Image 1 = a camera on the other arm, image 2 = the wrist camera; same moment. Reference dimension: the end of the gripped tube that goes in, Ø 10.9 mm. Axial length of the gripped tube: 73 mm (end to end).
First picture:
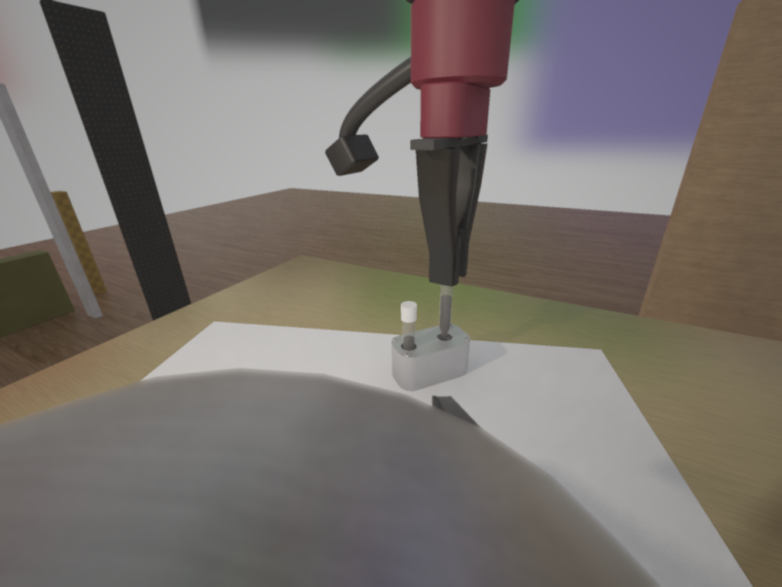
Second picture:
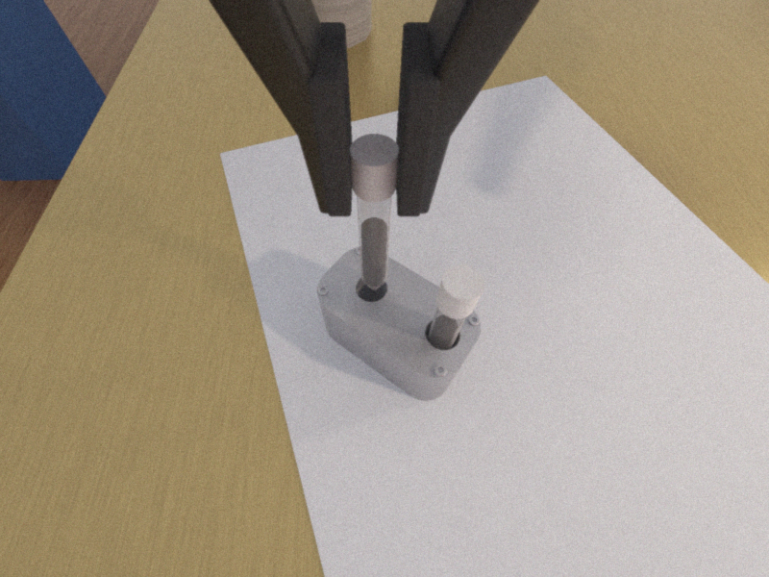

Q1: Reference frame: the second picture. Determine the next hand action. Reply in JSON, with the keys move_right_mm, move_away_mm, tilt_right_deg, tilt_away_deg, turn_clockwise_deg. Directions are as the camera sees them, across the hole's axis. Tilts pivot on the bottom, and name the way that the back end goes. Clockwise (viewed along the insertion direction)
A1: {"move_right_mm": -1.2, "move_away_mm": 0.1, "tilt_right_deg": 0, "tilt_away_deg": 0, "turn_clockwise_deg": 0}
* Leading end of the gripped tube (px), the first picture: (444, 337)
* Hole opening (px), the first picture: (444, 336)
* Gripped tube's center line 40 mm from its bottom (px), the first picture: (446, 297)
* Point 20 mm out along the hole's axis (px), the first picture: (445, 317)
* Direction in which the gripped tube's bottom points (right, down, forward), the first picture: [0.02, 0.90, 0.43]
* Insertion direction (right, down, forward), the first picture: [0.02, 0.90, 0.43]
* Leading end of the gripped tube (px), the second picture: (374, 287)
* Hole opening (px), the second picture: (371, 287)
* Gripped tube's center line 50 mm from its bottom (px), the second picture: (374, 208)
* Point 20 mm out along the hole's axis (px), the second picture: (371, 261)
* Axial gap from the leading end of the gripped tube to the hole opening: 0.2 mm
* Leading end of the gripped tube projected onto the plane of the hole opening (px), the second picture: (374, 287)
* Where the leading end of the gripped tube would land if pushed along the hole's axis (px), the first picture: (444, 337)

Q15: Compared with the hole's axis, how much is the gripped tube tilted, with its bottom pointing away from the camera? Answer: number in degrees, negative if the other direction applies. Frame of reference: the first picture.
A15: 0
